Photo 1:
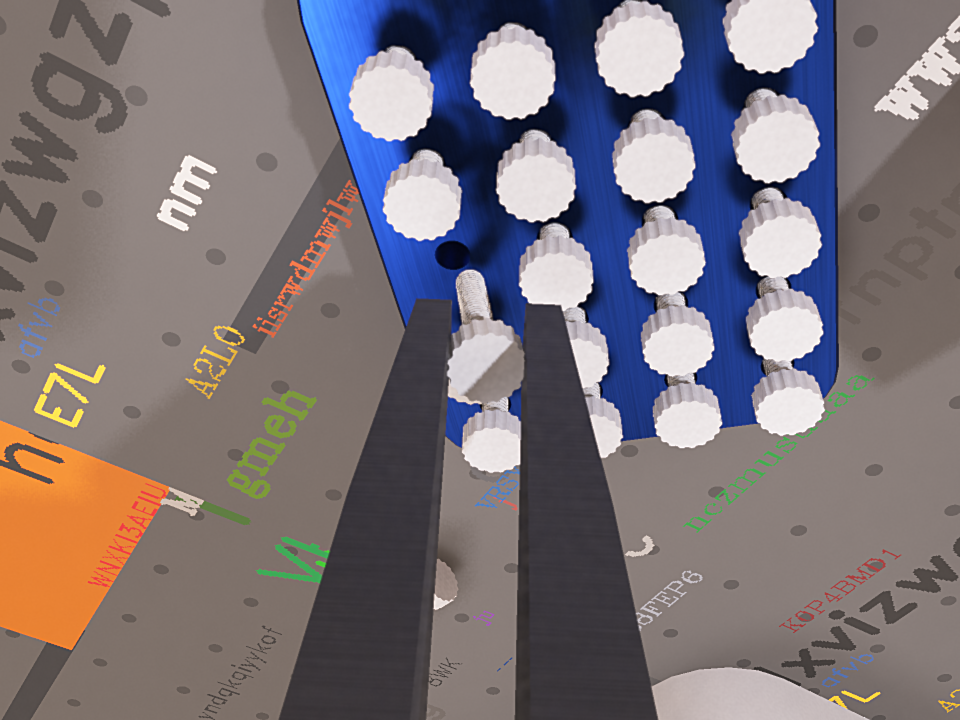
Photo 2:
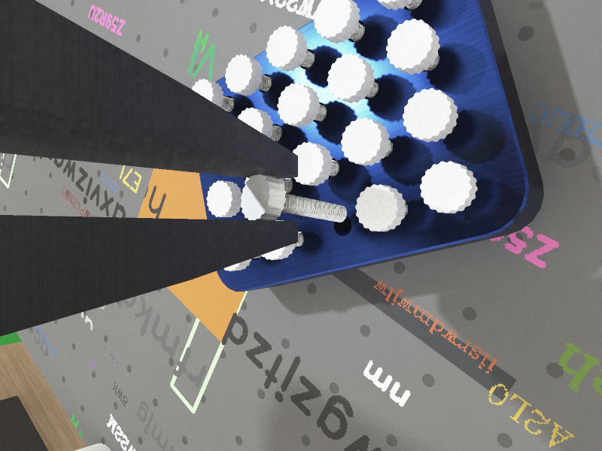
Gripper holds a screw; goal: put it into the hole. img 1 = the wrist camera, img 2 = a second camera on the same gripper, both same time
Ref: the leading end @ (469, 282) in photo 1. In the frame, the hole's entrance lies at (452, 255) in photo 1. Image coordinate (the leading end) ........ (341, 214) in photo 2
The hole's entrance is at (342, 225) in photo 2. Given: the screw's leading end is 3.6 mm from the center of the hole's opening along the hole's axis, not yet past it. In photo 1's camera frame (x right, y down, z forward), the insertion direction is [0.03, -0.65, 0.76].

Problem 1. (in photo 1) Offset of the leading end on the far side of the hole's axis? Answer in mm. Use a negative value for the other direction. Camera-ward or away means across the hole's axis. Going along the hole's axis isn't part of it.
2

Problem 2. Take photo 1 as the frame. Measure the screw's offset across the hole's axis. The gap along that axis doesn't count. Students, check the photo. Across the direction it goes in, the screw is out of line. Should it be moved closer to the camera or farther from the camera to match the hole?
Closer

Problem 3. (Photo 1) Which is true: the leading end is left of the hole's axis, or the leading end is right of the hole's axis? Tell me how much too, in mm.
right, 3 mm

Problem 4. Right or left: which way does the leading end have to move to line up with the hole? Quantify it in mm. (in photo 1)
left, 3 mm

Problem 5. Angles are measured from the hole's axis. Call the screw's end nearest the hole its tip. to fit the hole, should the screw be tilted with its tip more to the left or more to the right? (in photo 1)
right

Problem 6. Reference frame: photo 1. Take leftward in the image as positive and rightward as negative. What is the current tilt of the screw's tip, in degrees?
6°

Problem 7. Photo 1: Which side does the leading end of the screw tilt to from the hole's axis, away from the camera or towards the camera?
away

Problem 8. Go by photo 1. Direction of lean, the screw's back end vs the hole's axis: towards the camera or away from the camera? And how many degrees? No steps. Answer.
towards, 12°
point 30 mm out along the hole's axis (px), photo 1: (439, 401)
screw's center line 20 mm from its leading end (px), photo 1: (483, 350)
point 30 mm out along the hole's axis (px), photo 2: (258, 225)
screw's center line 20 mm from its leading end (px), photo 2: (273, 200)
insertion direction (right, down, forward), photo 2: [0.60, 0.00, 0.80]
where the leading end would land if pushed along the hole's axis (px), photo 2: (349, 214)
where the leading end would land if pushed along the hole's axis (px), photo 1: (470, 266)

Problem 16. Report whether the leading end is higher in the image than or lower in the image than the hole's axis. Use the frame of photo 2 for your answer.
higher
